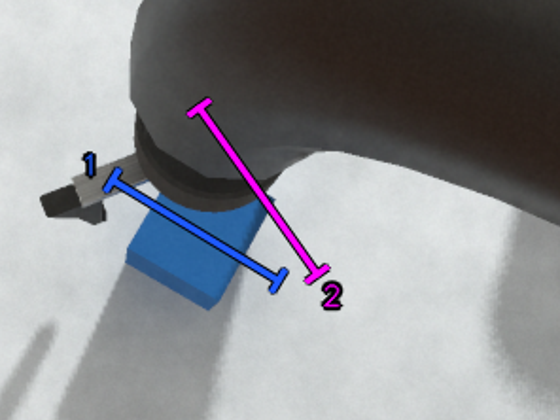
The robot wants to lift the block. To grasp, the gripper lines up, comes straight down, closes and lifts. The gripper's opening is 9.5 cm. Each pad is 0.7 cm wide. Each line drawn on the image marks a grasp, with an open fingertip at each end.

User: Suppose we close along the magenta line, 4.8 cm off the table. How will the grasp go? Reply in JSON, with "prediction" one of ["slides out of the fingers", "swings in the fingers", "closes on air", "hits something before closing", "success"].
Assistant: {"prediction": "closes on air"}
